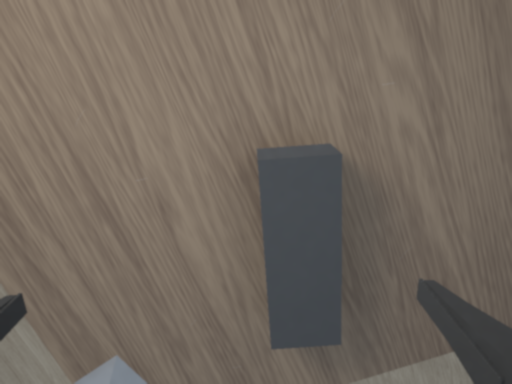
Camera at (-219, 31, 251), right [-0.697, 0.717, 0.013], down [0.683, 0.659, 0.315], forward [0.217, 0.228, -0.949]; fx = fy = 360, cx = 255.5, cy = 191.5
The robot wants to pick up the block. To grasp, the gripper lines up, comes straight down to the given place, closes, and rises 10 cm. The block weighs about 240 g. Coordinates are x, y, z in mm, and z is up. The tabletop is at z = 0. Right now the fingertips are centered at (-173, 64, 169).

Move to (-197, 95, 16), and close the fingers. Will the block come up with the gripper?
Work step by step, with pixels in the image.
Open fingertips: (219, 170) and (373, 164)
Their height above the table: 16 mm
Way in: clear.
The fingers overlap it by 19 mm from their tips.
Width at the pads: 52 mm
Once gripped, the pads press on it head-on.
Weight: about 240 g
Center of mass: (300, 249), 61 mm horizontally from the middle of where it's gripped
The pads can hold that.
Answer: Yes

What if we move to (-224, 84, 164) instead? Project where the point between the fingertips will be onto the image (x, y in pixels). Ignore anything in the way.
(411, 205)

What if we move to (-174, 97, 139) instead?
(295, 299)

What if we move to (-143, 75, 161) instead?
(183, 358)
